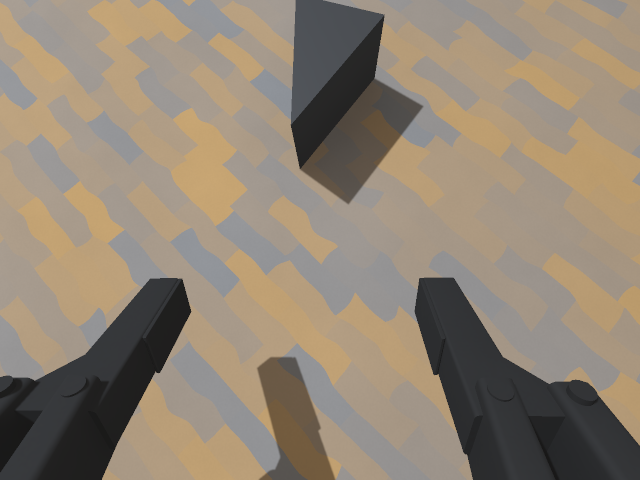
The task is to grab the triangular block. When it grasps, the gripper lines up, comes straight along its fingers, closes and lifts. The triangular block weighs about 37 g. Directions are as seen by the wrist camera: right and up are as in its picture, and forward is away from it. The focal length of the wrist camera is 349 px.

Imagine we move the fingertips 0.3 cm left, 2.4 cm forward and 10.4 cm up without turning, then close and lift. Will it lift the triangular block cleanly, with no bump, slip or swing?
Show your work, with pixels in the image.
Open fingertips: [202, 7] and [390, 1]
Their height above the table: 4.8 cm
Way in: clear.
Between the pads: nothing. They close 1.0 cm short of it.
Answer: No
